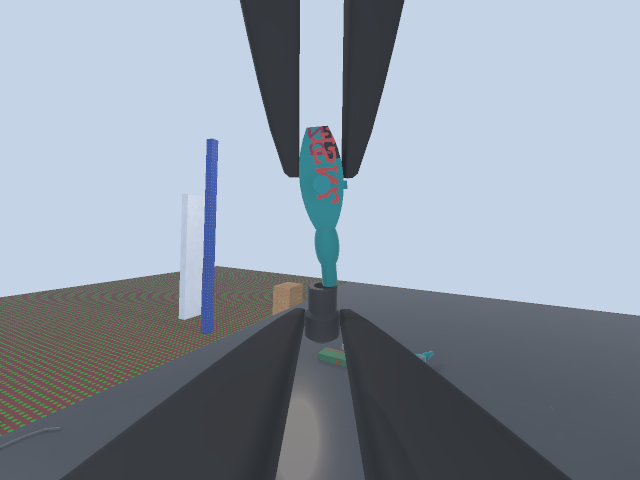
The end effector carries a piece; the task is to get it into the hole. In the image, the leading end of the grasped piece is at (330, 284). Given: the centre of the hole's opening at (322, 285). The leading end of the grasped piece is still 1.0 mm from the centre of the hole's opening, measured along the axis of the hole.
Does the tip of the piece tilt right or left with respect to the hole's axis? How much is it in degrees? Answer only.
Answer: 5° right
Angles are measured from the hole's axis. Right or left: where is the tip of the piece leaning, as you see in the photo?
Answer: right
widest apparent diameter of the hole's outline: 17 px
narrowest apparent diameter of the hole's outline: 6 px
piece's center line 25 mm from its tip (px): (325, 227)
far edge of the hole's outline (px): (322, 282)
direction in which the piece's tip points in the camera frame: [0.08, 0.98, 0.17]
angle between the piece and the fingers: 6°
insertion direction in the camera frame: [-0.01, 0.99, 0.15]
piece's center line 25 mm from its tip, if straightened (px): (331, 227)
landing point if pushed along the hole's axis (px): (330, 286)
